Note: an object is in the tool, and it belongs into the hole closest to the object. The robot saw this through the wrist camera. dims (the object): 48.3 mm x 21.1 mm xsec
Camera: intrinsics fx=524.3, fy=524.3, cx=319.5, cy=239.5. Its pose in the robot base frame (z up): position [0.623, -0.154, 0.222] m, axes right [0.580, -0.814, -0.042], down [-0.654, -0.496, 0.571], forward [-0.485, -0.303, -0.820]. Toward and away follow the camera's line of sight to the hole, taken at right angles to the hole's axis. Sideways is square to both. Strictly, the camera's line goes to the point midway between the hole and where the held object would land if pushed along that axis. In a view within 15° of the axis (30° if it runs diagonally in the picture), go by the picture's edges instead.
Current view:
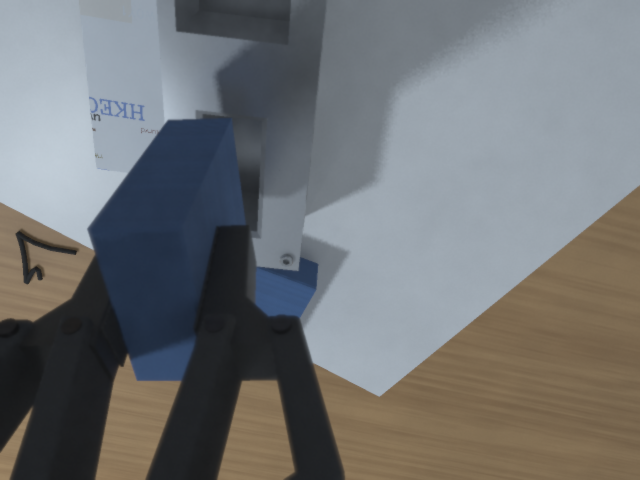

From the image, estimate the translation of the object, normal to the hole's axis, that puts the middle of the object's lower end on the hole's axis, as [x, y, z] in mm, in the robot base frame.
[-3.9, -6.7, 0.0]
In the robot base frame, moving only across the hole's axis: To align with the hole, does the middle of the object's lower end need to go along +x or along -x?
-x
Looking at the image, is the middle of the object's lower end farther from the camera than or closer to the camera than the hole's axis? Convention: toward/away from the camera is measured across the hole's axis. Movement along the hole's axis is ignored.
closer
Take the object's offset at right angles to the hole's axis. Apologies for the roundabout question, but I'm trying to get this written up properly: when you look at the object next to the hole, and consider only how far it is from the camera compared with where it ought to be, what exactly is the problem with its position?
It's too close to the camera
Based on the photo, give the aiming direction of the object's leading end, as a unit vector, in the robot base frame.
[-0.04, 0.00, -1.00]
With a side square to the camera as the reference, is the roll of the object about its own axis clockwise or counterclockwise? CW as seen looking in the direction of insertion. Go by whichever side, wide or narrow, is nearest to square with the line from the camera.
counterclockwise
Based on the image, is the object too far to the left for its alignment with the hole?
Yes
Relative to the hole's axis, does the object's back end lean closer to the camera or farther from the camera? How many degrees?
2.1° closer
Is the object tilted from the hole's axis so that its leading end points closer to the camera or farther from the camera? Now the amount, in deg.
2.1° farther
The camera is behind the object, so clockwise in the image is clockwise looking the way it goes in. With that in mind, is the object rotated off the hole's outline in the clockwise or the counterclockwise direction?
It's rotated off in the counterclockwise direction.
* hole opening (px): [230, 179]
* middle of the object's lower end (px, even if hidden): [211, 183]
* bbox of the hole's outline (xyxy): [201, 115, 261, 234]
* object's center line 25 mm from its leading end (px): [195, 220]
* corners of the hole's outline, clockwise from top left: [201, 115], [261, 122], [256, 234], [204, 228]
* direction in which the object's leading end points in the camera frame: [0.02, -0.55, 0.84]
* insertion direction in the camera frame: [0.04, -0.57, 0.82]
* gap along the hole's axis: 16.8 mm
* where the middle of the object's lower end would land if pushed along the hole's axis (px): [220, 162]
